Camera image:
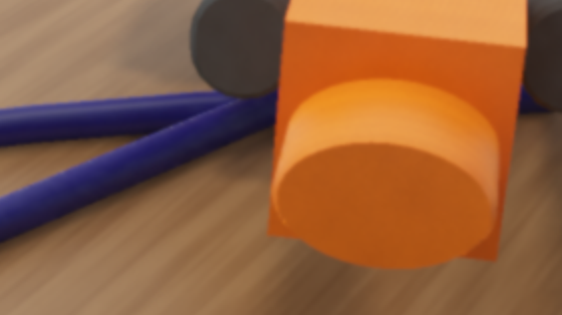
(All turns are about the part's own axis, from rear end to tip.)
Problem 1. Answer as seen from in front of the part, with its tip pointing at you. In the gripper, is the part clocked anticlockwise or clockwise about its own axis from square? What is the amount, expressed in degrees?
clockwise, 4 degrees
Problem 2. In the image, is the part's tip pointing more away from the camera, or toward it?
toward
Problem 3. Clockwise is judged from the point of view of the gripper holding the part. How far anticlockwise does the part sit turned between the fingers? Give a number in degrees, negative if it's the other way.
4
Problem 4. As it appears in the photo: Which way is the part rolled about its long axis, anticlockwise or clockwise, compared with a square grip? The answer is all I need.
clockwise
